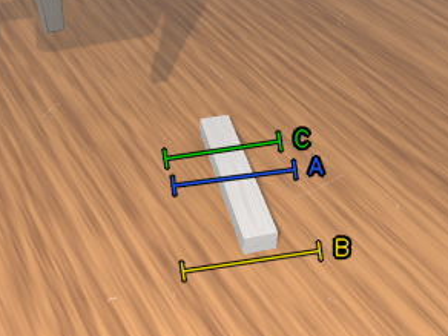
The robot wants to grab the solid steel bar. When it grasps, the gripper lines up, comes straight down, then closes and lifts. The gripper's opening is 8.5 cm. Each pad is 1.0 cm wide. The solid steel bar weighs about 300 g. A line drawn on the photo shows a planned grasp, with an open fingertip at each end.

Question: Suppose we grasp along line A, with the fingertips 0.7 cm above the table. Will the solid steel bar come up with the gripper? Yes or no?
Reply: Yes
